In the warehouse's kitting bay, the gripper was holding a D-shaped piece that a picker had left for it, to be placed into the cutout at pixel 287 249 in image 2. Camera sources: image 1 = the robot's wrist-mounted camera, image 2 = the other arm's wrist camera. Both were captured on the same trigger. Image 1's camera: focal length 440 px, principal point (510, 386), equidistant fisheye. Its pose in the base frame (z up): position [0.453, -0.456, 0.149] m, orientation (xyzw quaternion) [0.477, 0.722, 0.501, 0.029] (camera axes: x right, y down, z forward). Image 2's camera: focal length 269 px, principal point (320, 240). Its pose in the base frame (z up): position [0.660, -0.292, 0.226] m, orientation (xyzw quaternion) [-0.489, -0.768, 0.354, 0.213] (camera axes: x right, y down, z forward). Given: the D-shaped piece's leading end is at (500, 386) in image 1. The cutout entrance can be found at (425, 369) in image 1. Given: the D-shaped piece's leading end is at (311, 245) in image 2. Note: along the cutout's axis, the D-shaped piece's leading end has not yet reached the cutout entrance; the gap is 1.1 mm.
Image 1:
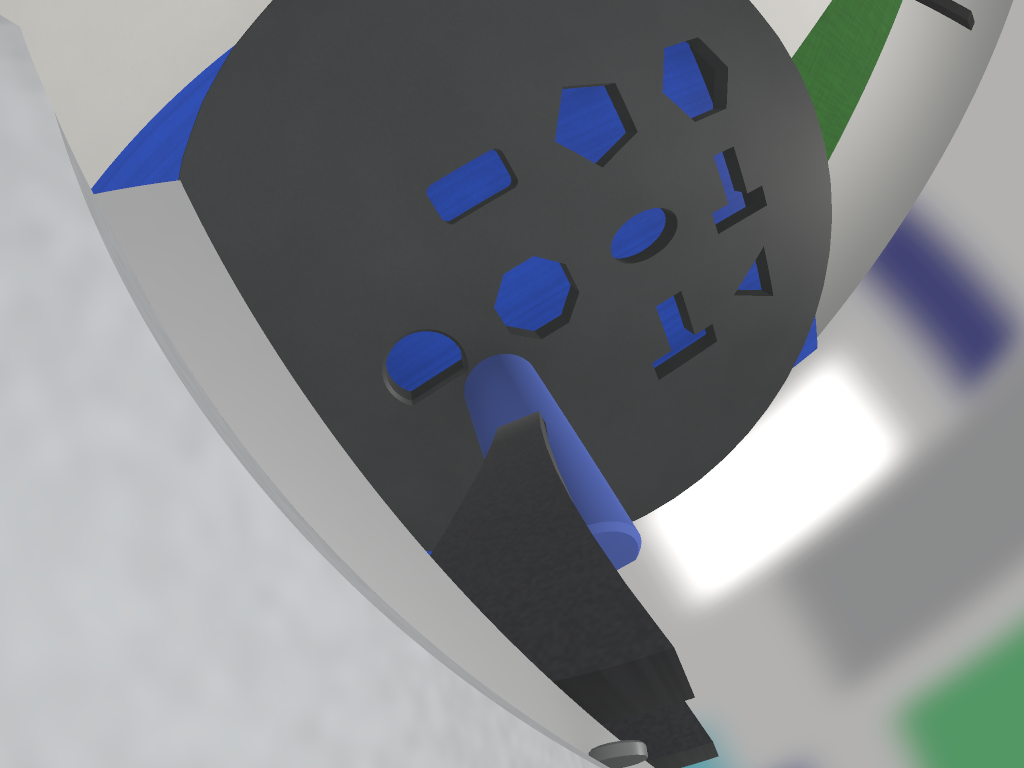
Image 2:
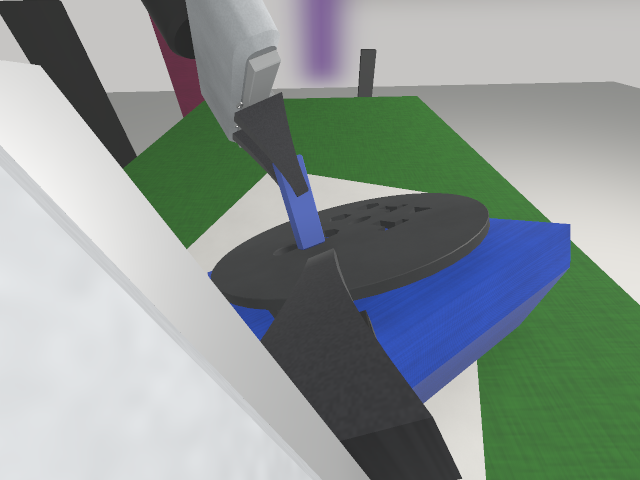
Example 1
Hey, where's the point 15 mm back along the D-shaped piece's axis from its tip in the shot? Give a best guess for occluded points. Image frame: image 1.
(513, 413)

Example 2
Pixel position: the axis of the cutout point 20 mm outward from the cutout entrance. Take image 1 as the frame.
(431, 406)

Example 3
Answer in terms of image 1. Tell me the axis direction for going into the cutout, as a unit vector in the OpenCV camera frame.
[-0.25, -0.48, 0.84]

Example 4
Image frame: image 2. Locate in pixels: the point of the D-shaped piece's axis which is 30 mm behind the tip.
(301, 208)

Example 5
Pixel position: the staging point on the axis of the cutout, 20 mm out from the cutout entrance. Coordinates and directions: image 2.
(280, 226)

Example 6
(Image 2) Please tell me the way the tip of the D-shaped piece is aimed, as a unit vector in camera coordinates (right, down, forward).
[0.26, 0.92, 0.28]

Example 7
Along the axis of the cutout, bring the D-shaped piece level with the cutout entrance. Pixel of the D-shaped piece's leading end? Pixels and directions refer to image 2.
(312, 246)

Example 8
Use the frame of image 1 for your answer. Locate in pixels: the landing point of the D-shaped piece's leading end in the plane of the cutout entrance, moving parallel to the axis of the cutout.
(499, 384)

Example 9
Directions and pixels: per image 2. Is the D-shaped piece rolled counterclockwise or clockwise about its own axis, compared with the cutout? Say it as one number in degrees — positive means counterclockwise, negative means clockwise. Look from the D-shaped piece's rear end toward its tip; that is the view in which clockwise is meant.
-3.8

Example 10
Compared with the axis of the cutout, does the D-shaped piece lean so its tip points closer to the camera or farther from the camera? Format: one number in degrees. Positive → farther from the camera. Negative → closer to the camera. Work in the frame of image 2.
0.0

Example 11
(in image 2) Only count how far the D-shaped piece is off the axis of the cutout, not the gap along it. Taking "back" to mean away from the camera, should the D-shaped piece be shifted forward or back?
back

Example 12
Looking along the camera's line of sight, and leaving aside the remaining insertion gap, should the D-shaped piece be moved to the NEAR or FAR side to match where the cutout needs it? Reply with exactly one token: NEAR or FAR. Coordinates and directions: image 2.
FAR
